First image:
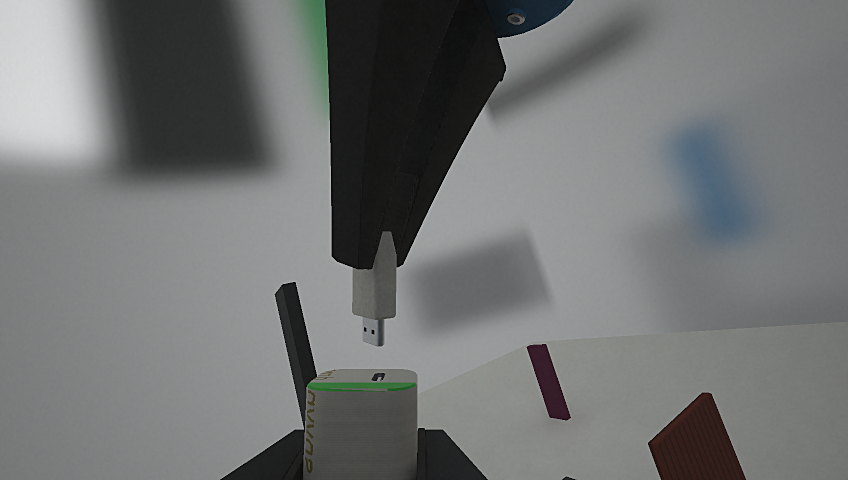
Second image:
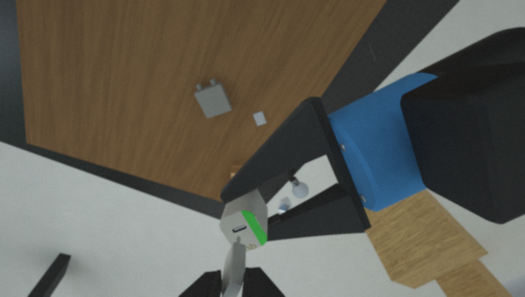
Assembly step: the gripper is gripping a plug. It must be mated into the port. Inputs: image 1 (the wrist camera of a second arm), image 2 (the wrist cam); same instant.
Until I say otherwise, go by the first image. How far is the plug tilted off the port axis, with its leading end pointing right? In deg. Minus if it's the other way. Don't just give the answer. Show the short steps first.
Leading end at (373, 343)
20 mm back along its center line: (374, 264)
If it were straight, that would be at (374, 265)
The difference has a component of 0.5 px left
At about 3.87 px/mm, that's 0.5 / 3.87 = 0.1 mm
Its back end leans asin(0.1 / 20) = 0° that way
=> 0
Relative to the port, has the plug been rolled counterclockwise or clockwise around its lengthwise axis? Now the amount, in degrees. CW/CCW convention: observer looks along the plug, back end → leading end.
40° counterclockwise
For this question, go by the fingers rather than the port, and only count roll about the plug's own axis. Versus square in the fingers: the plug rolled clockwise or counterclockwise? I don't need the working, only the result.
clockwise
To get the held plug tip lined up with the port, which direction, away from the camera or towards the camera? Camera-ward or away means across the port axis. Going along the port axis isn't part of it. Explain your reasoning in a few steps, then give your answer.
The first image: leading end at (373, 343), port at (378, 376)
The second image: leading end at (236, 242), port at (239, 228)
Let g be the gap along the axis, d the offset away from the first image's camera, and s the offset to the right in the first image
s ≈ -1.5 mm
In the first image it looks 8.1 mm out along the axis: 0.98 g + 0.22 d = 8.1
In the second image it looks 0.1 mm across the axis (right is positive): -0.7 d - 0.71 s = 0.1
Solving: g = 8.0 mm, d = 1.4 mm
=> towards
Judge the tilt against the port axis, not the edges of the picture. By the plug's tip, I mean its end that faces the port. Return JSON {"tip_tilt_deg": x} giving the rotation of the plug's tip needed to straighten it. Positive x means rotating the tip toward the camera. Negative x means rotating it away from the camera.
{"tip_tilt_deg": 6}
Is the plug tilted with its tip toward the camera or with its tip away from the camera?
It's tilted 6° with its tip away from the camera.
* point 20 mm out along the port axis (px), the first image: (379, 295)
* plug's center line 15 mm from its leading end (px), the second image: (234, 265)
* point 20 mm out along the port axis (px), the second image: (233, 258)
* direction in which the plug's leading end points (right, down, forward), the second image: [-0.04, -0.28, 0.96]
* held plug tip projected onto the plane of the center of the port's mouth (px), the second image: (238, 232)
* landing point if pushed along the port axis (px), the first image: (372, 375)
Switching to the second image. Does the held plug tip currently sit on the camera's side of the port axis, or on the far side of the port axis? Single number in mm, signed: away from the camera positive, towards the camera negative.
2.1
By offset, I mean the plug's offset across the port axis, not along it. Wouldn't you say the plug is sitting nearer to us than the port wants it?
No
